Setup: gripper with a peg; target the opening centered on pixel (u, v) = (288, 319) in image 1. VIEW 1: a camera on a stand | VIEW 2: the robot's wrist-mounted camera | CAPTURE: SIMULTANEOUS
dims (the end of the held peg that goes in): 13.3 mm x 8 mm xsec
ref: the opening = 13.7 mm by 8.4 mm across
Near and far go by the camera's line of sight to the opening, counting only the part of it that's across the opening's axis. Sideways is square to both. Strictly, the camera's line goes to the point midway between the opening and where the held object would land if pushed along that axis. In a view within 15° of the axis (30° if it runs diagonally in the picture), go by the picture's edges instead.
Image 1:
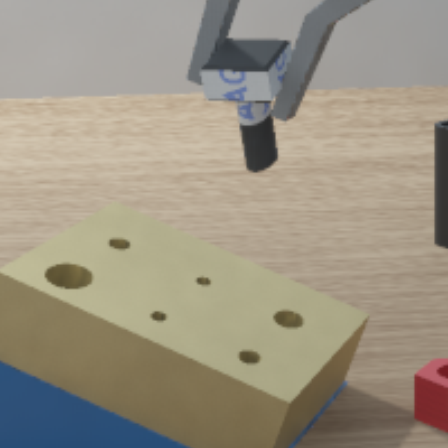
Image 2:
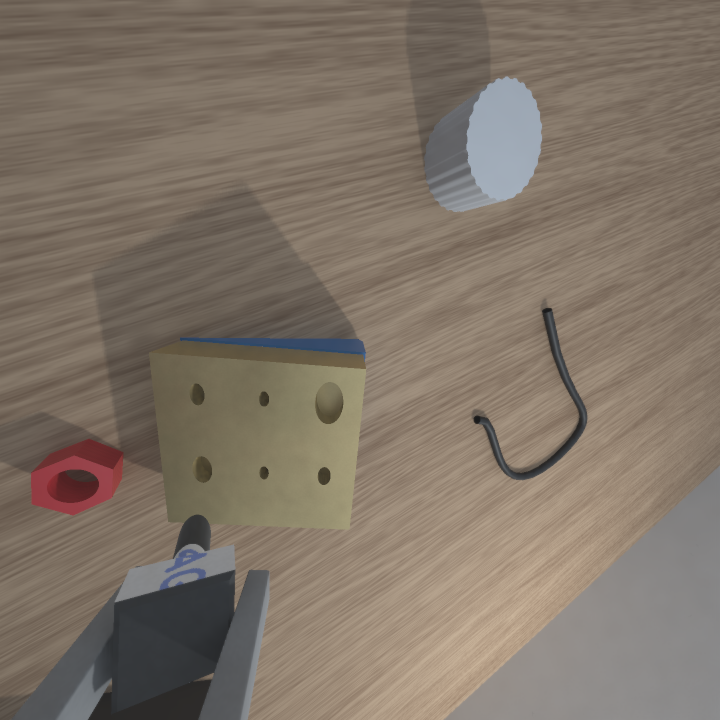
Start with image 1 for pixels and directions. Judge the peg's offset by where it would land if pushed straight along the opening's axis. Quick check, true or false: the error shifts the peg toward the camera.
True

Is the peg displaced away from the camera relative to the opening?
No

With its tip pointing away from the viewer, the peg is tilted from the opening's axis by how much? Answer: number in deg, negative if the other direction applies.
+13

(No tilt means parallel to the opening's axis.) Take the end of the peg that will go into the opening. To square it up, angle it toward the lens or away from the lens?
Toward the lens

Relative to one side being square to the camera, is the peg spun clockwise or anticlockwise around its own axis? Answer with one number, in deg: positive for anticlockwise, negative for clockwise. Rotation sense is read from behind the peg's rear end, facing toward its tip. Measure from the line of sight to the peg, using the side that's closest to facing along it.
-23

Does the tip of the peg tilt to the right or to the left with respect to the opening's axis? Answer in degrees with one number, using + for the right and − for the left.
+25

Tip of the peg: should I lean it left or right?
Left.

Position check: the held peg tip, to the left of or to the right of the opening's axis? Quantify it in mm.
left, 21.8 mm

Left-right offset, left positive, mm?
21.8 mm
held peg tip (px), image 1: (262, 160)
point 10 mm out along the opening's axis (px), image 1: (300, 288)
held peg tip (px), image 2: (194, 538)
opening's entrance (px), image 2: (202, 469)
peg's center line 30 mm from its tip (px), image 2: (179, 631)
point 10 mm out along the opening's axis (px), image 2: (189, 485)
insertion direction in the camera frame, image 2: [-0.04, -0.27, 0.96]
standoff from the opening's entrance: 43.7 mm
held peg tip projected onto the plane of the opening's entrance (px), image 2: (247, 449)
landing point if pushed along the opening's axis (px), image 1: (211, 302)

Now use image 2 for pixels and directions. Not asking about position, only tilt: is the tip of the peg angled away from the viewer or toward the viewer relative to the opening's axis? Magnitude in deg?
away, 26°

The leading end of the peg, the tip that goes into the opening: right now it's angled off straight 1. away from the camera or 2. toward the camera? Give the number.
1
